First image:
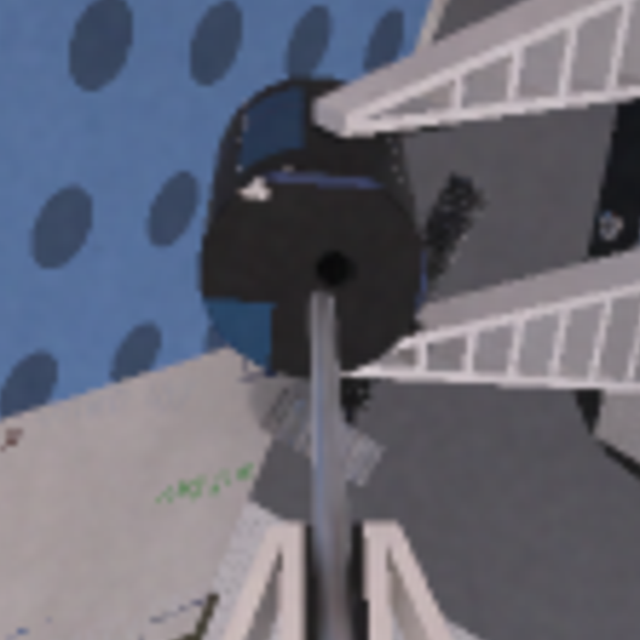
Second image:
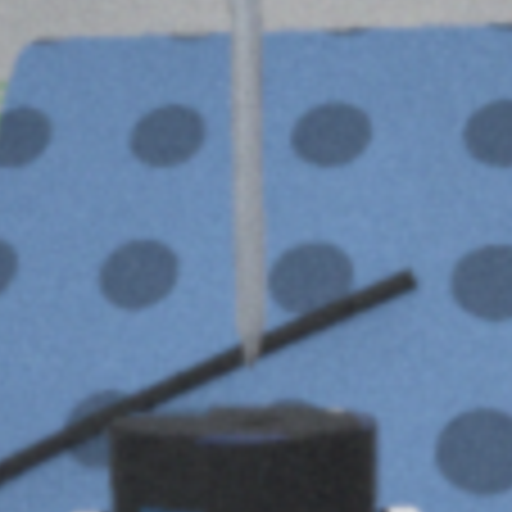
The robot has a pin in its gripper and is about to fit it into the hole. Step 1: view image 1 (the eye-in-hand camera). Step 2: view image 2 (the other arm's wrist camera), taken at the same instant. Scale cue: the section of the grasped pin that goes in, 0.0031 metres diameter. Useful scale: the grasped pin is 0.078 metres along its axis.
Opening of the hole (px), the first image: [334, 271]
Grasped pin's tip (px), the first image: [321, 288]
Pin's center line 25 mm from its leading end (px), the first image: [325, 381]
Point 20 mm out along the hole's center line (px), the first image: [337, 339]
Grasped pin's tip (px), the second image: [251, 368]
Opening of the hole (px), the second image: [253, 421]
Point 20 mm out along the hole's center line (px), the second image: [251, 225]
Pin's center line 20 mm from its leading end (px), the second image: [248, 171]
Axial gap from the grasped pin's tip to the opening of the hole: 5 mm
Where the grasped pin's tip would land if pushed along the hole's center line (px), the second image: [251, 419]
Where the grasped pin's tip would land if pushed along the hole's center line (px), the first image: [320, 271]
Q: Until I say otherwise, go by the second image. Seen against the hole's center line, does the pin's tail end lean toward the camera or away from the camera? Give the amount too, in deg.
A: 0°
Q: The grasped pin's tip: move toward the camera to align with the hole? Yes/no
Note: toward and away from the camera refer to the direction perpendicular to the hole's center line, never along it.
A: Yes
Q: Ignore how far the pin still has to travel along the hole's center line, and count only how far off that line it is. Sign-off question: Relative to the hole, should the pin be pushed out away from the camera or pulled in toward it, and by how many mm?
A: In toward the camera, 2 mm
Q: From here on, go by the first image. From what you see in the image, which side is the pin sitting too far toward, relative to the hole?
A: The left
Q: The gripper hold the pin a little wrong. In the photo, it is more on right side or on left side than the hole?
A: Left side
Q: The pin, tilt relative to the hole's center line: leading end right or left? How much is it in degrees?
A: 0°
